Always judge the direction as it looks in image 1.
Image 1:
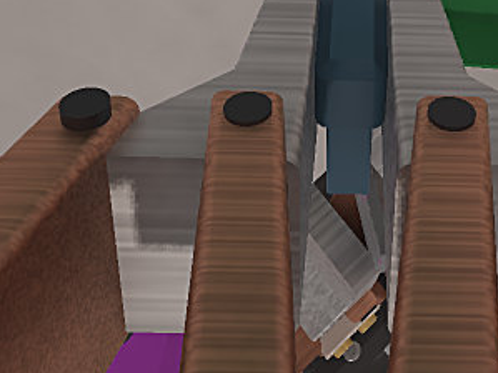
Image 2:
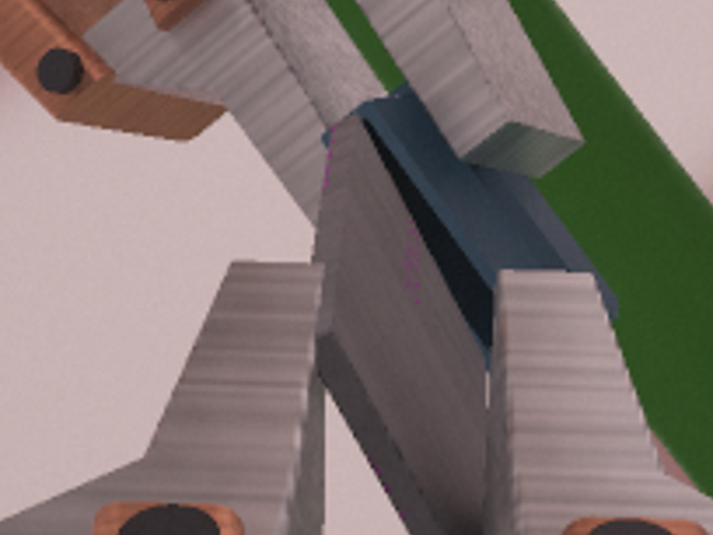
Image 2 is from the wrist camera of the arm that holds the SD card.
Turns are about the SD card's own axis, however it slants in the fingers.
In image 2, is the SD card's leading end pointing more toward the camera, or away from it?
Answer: away

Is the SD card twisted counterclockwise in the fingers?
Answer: no

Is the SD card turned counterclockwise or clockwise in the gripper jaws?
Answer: clockwise
